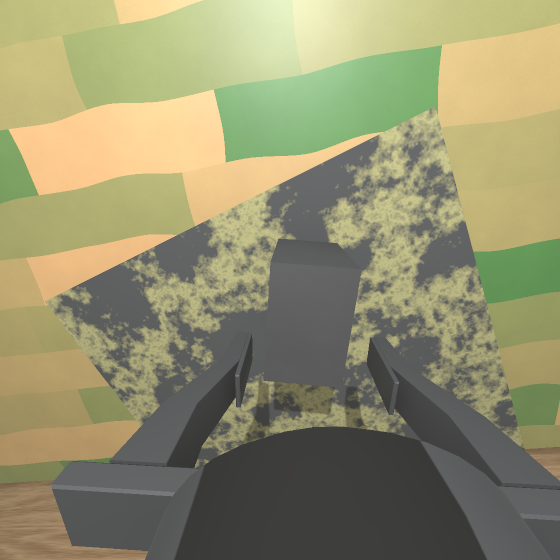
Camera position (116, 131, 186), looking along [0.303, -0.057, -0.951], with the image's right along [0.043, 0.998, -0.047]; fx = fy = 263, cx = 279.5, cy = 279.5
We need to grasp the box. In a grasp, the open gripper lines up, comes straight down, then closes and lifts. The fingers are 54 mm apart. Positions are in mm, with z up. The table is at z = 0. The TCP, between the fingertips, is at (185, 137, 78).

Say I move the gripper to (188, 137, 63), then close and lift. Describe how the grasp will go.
It's held firmly, and lifts cleanly.

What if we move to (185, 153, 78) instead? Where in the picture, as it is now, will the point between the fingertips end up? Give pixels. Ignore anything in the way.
(344, 347)

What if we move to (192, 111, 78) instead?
(257, 361)

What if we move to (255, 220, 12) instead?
(414, 379)

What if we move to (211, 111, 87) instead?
(256, 407)

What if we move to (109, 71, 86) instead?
(130, 181)

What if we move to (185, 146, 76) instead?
(328, 345)

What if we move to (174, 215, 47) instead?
(450, 299)

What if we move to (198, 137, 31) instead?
(305, 327)
